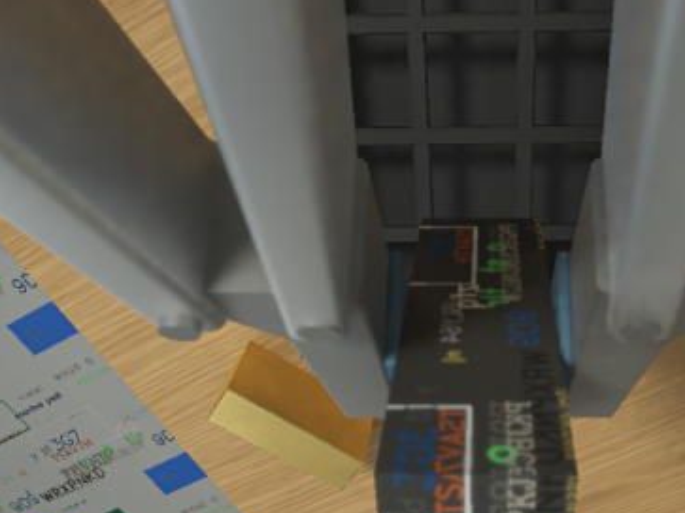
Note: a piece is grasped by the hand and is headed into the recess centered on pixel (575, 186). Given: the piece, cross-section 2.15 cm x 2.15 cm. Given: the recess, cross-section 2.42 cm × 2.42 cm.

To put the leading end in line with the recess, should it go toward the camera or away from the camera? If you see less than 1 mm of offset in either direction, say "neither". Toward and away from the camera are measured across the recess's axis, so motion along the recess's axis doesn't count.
away
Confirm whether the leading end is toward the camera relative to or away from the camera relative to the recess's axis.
toward
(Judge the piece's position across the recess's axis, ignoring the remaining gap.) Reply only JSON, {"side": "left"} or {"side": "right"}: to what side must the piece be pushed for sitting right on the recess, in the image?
{"side": "right"}
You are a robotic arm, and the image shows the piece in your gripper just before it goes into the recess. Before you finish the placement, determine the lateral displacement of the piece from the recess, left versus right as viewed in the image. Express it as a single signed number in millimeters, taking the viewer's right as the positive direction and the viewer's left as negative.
-24.3 mm
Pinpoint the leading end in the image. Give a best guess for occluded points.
[480, 272]
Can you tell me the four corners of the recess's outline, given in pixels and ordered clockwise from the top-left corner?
[534, 144], [620, 143], [613, 225], [532, 226]
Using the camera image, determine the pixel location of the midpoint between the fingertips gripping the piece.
[479, 369]
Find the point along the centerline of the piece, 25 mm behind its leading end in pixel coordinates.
[479, 336]
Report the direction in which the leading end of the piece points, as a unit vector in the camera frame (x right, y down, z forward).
[0.01, -0.54, 0.84]
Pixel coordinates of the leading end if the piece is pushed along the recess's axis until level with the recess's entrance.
[480, 139]
